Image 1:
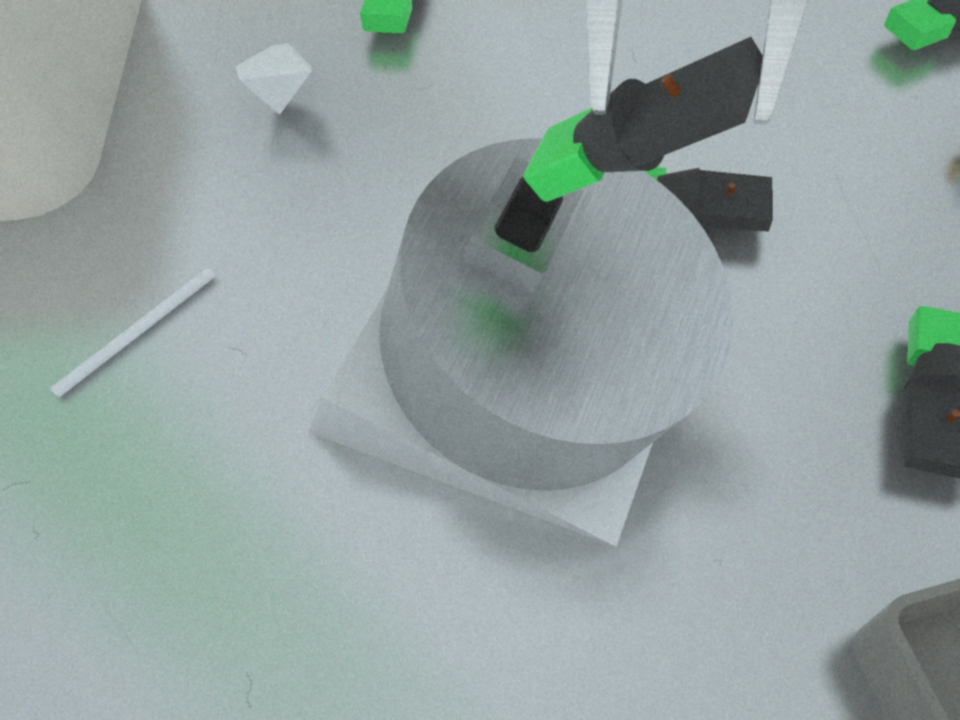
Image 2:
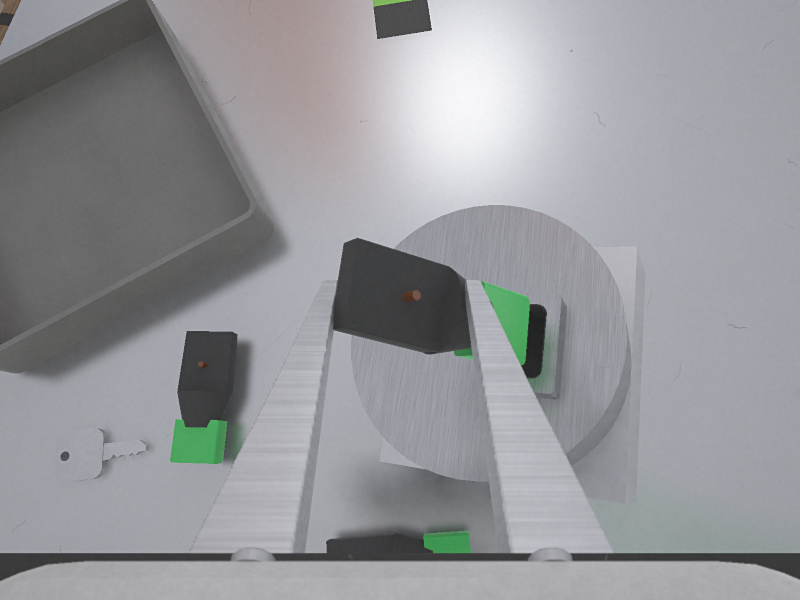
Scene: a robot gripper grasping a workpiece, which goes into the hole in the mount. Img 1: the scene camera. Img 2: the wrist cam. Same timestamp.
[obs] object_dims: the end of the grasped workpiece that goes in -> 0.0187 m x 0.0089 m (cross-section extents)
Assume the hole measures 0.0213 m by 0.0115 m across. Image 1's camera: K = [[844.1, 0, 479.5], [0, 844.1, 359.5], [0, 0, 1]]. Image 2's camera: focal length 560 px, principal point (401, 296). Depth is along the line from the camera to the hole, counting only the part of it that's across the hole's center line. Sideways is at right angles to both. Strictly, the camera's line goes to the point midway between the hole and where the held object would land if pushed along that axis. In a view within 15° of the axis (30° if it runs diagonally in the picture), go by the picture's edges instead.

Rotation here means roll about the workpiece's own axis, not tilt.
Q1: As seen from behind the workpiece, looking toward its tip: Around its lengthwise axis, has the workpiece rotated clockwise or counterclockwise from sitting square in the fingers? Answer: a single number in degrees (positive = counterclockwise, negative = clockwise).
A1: -13

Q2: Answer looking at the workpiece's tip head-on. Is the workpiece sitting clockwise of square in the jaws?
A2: no

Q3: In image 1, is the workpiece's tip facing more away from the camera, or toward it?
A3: away
